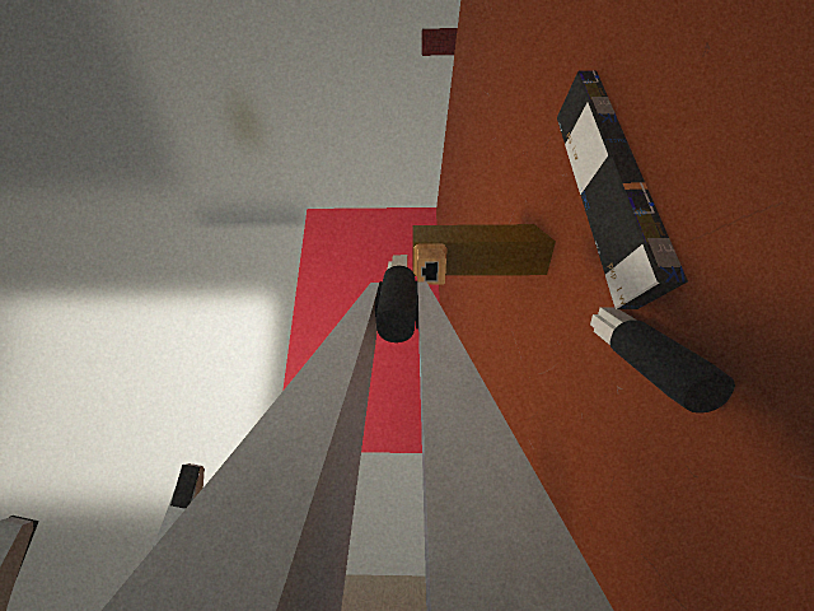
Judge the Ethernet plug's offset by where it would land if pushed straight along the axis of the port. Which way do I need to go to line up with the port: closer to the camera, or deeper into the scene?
Deeper into the scene.
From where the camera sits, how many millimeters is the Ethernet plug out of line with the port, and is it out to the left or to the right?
16.1 mm, to the left
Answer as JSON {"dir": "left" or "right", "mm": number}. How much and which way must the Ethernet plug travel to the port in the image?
{"dir": "right", "mm": 16.1}
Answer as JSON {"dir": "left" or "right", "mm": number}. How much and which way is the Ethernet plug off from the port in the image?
{"dir": "left", "mm": 16.1}
